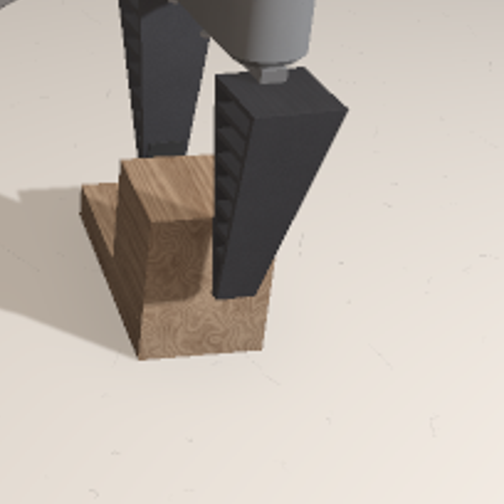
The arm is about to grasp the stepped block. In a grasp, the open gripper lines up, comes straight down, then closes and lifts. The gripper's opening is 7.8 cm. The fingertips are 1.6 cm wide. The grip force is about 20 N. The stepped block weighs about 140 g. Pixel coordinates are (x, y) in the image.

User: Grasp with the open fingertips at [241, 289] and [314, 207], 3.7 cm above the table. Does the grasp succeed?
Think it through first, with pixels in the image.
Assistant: Way in: clear.
The fingers overlap it by 2.9 cm from their tips.
They meet a corner or a slope.
That's too steep for friction to hold.
Answer: No.
